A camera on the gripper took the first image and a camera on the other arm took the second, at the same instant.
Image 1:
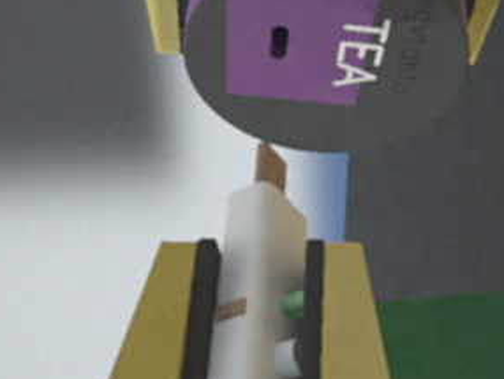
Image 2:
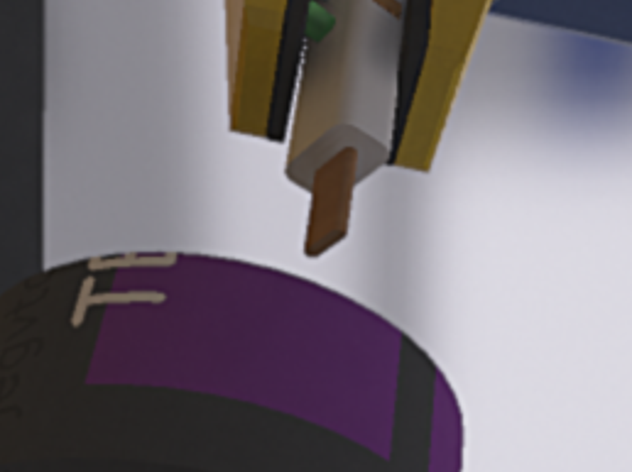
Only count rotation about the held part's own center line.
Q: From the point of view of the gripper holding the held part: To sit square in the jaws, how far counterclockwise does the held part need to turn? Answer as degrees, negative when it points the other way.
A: -29

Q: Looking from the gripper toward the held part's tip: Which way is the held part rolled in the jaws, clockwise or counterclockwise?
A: counterclockwise

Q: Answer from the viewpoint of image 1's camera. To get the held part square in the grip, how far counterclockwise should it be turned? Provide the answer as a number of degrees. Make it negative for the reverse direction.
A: -29

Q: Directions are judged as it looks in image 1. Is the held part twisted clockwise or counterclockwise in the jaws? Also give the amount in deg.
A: 29° counterclockwise
